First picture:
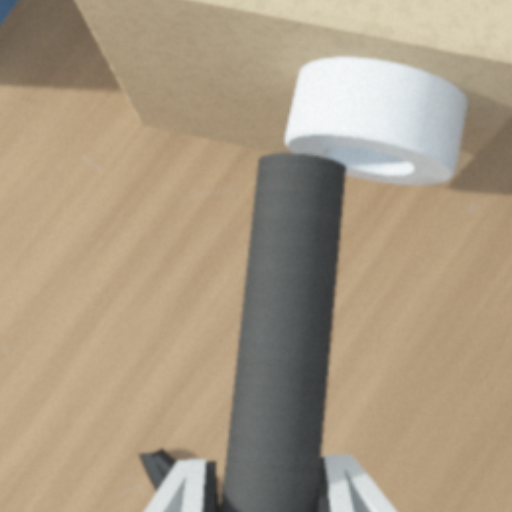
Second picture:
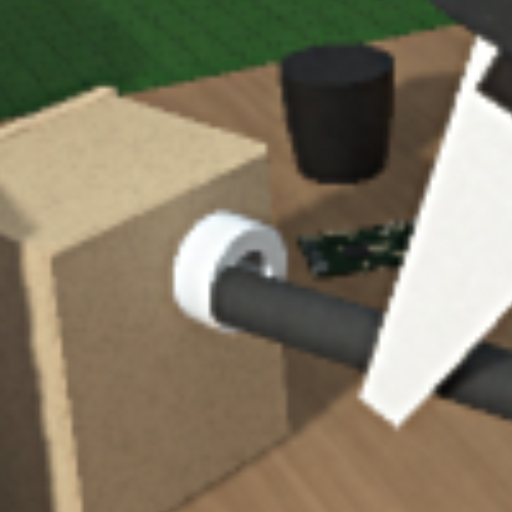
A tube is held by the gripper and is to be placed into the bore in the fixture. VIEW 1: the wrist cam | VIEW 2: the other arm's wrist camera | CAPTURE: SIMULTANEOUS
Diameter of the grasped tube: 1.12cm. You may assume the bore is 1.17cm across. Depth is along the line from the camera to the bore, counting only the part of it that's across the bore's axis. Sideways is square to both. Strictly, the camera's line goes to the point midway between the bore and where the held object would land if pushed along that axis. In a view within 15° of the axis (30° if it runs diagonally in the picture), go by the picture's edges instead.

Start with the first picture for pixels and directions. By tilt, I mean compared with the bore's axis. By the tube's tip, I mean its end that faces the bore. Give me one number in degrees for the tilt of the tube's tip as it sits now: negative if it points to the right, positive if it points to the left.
+6°
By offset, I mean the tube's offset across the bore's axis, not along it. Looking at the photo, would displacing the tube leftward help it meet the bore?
No
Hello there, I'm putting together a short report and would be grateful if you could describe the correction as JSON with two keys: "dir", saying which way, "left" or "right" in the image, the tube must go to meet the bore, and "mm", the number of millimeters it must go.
{"dir": "right", "mm": 8.1}
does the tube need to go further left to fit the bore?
no
